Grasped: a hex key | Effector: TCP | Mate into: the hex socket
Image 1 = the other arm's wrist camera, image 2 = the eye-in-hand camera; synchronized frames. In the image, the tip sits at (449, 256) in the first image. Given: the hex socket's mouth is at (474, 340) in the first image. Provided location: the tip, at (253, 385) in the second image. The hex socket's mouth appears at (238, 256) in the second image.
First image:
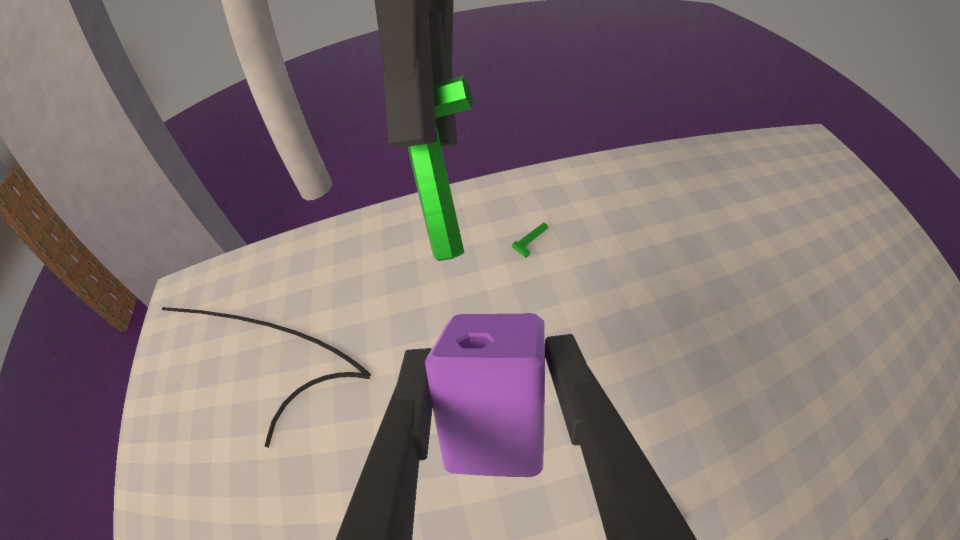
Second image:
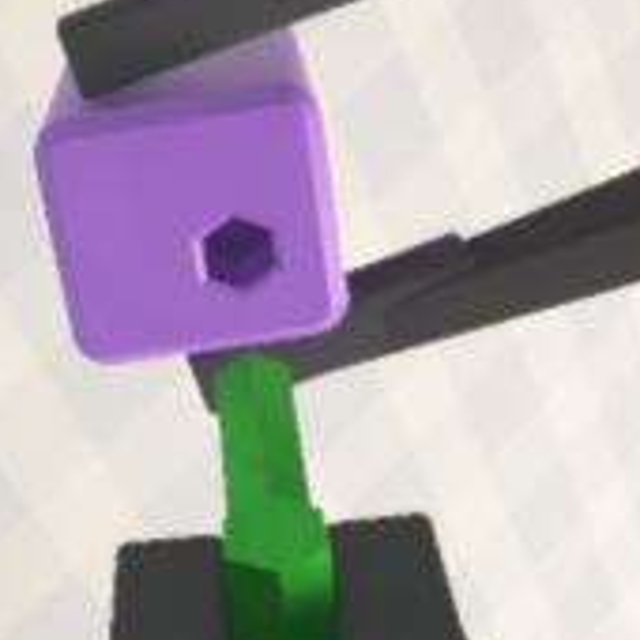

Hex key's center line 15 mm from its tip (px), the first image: (434, 192)
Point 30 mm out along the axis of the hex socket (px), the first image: (464, 218)
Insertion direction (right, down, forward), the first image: [0.08, 0.96, 0.26]
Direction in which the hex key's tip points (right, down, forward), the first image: [0.21, 0.95, 0.25]
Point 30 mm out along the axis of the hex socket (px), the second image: (249, 387)
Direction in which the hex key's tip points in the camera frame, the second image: [-0.07, -0.49, 0.87]
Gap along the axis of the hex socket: 21.3 mm
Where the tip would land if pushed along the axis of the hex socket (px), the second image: (244, 293)
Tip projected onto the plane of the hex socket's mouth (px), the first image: (457, 340)
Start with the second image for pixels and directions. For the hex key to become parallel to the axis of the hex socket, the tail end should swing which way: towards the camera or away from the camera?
Towards
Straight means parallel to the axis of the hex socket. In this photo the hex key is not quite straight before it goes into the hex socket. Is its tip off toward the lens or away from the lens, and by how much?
Toward the lens, 7.6°
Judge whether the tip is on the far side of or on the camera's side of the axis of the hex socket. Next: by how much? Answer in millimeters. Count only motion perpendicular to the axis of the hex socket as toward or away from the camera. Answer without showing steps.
4.3 mm to the far side
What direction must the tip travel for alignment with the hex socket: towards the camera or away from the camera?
Towards
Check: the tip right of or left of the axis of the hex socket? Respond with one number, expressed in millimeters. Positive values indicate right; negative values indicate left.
0.4
